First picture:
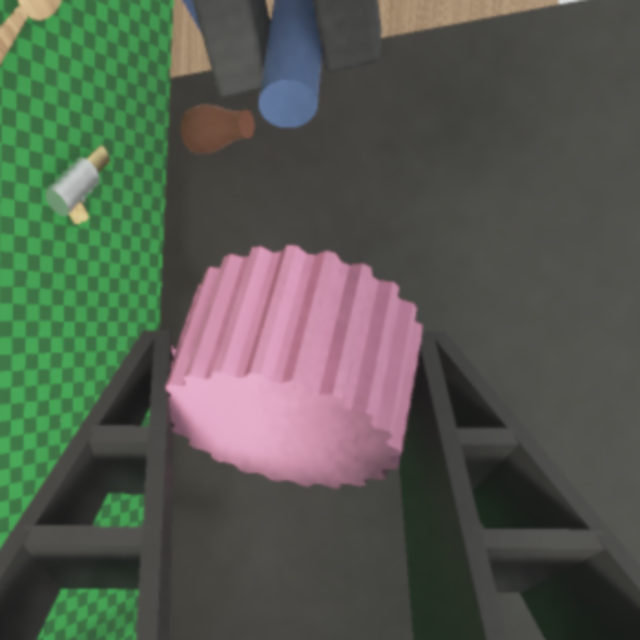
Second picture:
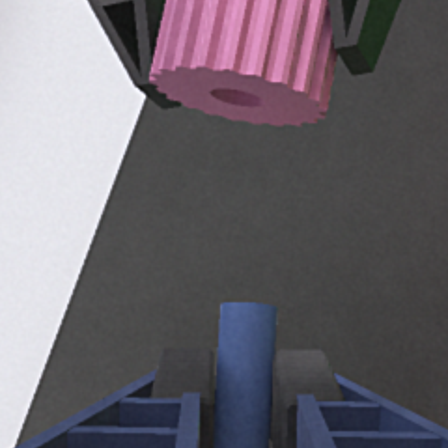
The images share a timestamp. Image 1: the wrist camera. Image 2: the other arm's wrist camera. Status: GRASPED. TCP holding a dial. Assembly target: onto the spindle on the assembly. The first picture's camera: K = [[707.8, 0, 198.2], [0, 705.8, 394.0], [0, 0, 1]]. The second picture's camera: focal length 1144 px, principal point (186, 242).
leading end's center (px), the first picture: (305, 320)
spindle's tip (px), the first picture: (287, 104)
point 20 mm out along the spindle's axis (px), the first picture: (274, 218)
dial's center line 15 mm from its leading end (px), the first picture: (276, 431)
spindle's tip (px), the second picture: (249, 306)
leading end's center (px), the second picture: (237, 97)
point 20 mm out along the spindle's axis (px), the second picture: (257, 166)
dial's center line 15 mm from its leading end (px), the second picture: (256, 3)
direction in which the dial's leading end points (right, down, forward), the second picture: [-0.20, 0.97, -0.14]
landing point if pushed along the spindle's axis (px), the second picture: (223, 309)
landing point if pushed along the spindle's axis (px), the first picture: (321, 130)
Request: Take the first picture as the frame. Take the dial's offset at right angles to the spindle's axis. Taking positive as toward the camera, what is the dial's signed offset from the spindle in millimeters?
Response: -4.1 mm
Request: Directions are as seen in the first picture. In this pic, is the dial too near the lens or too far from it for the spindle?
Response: Too far
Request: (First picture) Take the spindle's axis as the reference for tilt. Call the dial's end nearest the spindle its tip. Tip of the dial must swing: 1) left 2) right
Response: 1
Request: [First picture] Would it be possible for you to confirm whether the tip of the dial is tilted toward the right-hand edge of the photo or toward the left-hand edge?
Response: It is tilted toward the right-hand edge.
